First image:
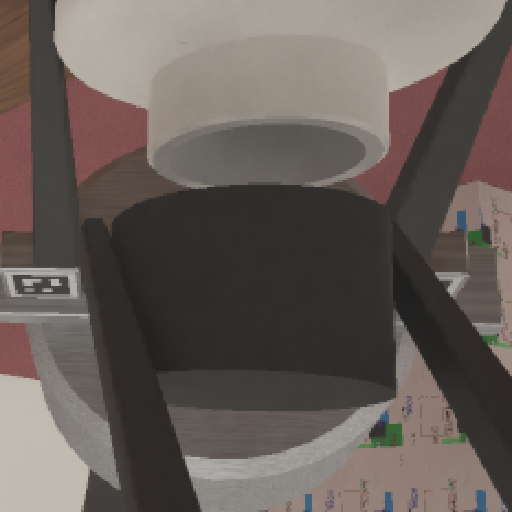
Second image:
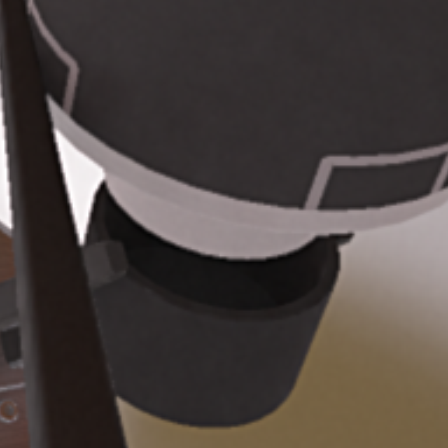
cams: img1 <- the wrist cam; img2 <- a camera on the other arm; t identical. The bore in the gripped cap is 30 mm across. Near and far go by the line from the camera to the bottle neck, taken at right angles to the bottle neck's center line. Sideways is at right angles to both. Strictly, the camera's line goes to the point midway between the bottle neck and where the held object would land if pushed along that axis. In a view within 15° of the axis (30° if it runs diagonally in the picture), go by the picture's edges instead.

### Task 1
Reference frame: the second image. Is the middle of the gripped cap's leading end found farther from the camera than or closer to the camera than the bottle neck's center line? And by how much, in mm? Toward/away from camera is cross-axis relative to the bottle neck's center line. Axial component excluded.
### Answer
farther, 1.4 mm
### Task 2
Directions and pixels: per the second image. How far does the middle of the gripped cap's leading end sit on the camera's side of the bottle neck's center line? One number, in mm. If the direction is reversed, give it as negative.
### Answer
-1.4
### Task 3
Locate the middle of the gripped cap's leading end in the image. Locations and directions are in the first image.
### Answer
(245, 224)
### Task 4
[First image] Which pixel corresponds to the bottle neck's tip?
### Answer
(263, 158)
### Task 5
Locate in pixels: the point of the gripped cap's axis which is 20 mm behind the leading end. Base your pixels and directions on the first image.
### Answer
(245, 376)
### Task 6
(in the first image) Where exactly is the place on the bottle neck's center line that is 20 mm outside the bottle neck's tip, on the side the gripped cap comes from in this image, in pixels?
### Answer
(263, 306)
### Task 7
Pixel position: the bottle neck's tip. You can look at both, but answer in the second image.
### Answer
(212, 181)
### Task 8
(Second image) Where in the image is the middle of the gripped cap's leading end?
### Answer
(213, 228)
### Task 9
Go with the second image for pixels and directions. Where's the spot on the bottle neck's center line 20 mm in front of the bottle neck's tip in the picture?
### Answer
(182, 283)
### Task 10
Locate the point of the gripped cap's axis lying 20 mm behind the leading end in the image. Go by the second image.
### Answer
(183, 325)
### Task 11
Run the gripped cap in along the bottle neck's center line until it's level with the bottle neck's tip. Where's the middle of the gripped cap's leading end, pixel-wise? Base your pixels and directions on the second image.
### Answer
(227, 179)
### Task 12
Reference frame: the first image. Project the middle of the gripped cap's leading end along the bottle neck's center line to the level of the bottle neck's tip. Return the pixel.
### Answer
(245, 158)
